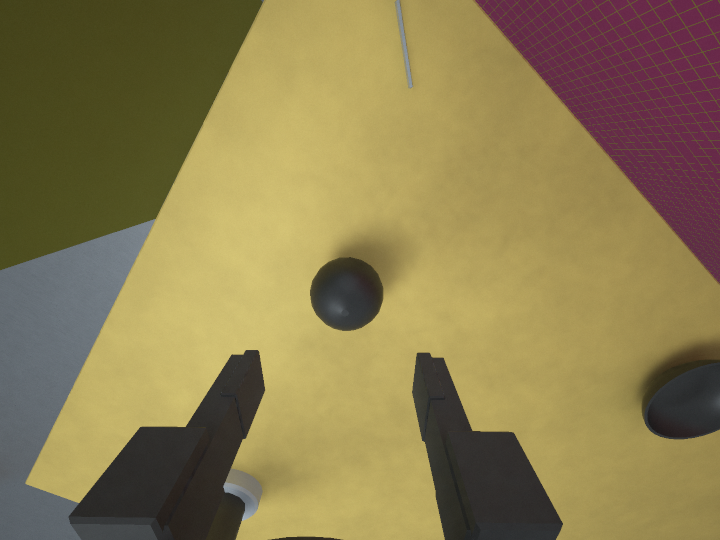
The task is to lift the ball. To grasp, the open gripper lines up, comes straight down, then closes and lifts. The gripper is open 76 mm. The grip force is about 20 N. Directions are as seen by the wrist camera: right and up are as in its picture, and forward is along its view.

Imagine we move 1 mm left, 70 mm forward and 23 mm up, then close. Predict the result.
It slips out of the fingers as they lift.
